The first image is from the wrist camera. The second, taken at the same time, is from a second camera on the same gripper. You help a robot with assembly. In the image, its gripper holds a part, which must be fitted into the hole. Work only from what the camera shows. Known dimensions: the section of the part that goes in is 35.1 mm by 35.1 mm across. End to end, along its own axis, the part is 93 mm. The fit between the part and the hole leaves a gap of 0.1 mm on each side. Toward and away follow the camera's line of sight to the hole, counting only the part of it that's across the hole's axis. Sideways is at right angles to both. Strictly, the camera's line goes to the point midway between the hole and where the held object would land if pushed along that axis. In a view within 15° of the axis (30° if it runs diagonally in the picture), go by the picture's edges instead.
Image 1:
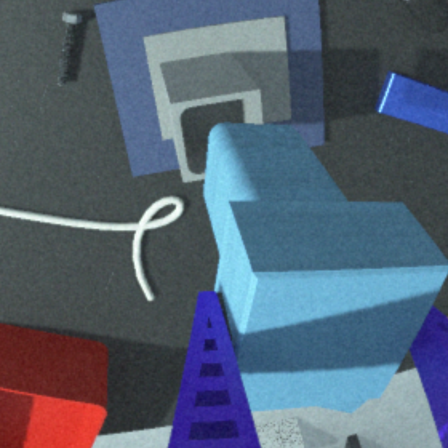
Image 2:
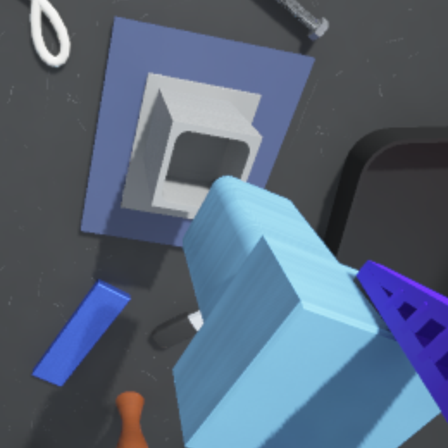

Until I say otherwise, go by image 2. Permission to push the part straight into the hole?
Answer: Not yet. Twist the part 11.7° anticlockwise, as seen from its tail end. Move the part 0.22 cm to the left and 0.81 cm toward the viewer. Then push it straight in.
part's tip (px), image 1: (250, 165)
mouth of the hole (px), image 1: (220, 137)
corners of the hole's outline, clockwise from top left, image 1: (178, 109), (254, 96), (259, 164), (188, 176)
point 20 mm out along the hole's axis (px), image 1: (229, 156)
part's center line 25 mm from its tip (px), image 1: (267, 199)
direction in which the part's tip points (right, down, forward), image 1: [0.00, -0.56, 0.83]
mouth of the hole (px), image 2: (204, 173)
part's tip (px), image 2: (236, 226)
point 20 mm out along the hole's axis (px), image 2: (212, 190)
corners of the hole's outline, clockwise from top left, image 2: (178, 128), (253, 142), (228, 212), (159, 200)
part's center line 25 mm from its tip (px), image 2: (252, 259)
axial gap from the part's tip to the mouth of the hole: 4.26 cm
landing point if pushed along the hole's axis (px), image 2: (215, 184)
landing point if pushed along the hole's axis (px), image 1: (229, 122)
